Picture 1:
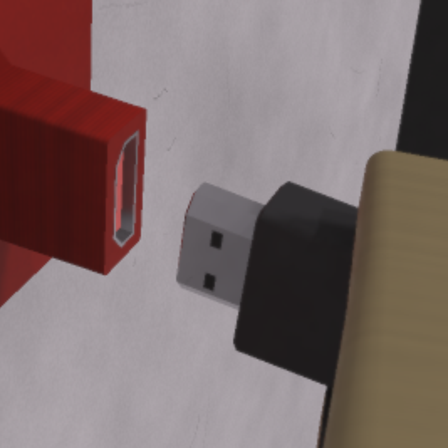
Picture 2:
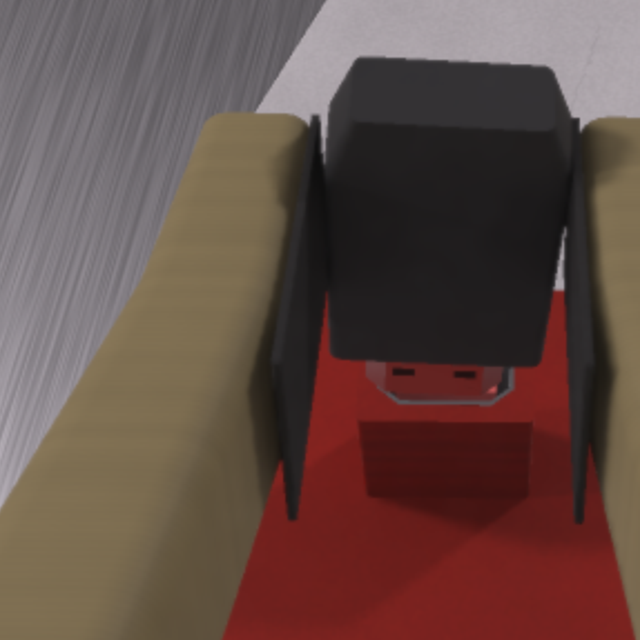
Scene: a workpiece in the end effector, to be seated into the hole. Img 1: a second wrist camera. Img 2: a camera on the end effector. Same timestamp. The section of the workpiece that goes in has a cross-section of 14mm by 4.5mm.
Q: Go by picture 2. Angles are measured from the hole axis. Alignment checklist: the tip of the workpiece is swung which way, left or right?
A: left

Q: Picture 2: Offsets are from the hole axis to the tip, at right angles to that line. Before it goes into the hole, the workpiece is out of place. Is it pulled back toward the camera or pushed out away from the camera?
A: Pulled back

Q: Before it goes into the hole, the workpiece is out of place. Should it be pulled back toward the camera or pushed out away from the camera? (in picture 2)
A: Pushed out

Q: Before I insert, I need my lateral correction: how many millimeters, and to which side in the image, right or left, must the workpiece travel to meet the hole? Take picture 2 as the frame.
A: 1.3 mm, right

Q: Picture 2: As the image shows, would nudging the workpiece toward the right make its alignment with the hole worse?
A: No
